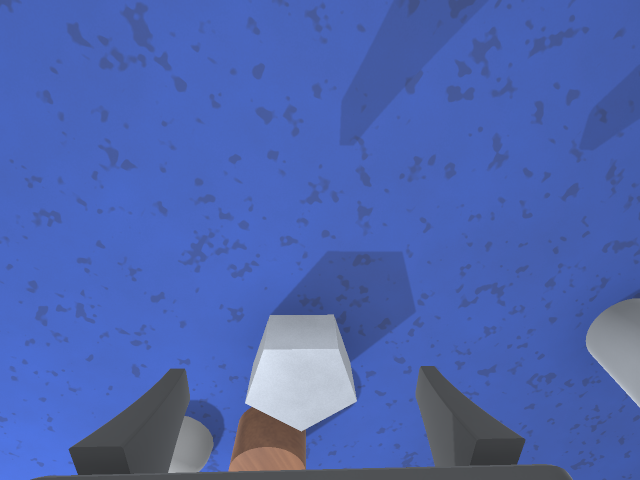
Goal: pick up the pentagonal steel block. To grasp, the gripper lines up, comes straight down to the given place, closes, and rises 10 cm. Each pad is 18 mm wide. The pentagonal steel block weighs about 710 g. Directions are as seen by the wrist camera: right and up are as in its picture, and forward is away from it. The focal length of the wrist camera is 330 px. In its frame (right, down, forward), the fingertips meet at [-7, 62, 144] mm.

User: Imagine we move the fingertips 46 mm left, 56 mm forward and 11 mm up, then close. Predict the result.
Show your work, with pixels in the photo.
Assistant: Open fingertips: [148, 324] and [315, 323]
Their height above the table: 8 mm
Way in: a finger hits the pentagonal steel block at [324, 360].
Answer: A finger hits the pentagonal steel block on the way in.

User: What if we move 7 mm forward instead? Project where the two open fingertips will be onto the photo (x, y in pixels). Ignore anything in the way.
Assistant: [194, 376] and [412, 374]

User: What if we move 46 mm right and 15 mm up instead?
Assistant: [294, 349] and [520, 347]
